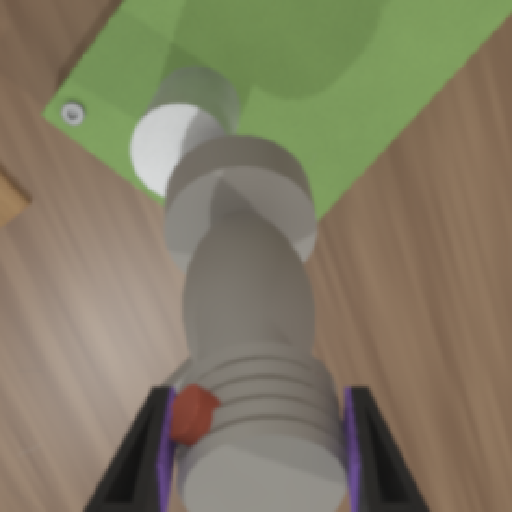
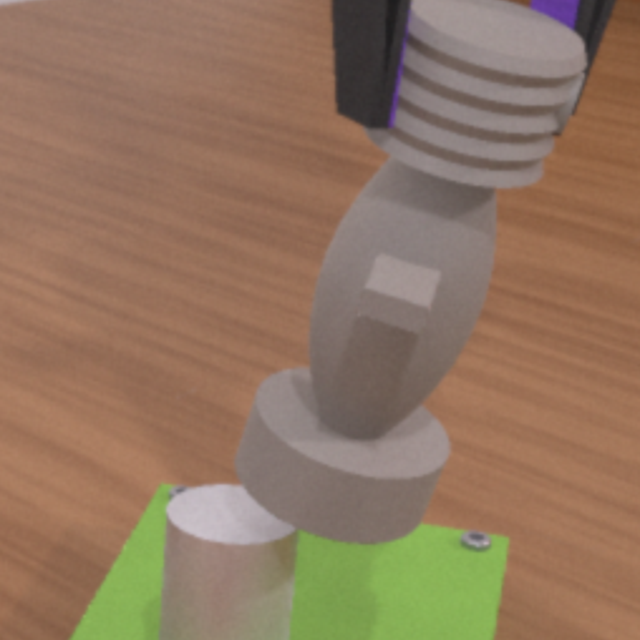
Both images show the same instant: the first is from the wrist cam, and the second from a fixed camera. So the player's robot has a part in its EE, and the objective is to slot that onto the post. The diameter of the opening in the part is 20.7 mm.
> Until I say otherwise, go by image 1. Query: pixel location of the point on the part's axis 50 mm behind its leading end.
(255, 384)
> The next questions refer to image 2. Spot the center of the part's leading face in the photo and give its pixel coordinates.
(328, 485)
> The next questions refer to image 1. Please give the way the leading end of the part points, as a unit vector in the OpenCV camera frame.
[-0.08, -0.63, 0.77]
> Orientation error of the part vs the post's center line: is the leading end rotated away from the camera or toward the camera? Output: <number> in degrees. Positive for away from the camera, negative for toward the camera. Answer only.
-10
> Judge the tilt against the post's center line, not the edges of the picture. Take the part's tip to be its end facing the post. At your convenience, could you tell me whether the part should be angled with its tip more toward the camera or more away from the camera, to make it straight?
Away
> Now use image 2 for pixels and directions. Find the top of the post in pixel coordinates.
(233, 513)
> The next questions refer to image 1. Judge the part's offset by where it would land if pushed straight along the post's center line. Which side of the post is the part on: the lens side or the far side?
the far side
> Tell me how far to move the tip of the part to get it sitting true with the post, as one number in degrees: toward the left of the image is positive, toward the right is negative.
-9°
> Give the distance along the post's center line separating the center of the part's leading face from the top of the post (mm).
5.8 mm
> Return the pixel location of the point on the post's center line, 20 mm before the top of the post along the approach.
(167, 190)
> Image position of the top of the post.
(180, 153)
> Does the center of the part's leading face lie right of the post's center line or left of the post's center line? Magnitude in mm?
Right, 12.6 mm
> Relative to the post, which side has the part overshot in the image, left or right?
Right
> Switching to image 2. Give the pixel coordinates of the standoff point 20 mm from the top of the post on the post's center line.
(242, 386)
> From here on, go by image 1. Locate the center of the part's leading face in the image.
(237, 198)
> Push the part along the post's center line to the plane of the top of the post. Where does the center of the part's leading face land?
(239, 187)
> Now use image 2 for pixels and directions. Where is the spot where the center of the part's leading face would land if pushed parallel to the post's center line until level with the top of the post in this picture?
(324, 522)
